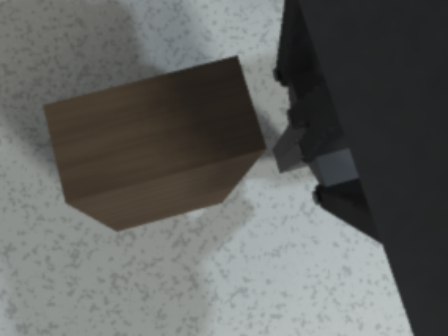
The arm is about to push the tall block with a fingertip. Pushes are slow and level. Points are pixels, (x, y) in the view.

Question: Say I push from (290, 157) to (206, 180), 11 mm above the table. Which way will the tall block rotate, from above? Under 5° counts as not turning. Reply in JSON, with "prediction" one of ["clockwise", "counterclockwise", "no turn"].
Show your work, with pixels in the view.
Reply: In the view, it goes mostly left.
The center of mass is at (159, 169). Projected to the push's height, it's at (162, 187).
The push's line passes through the center of mass.
Pushing left, through the center of mass, slides it with almost no turn.
Answer: {"prediction": "no turn"}
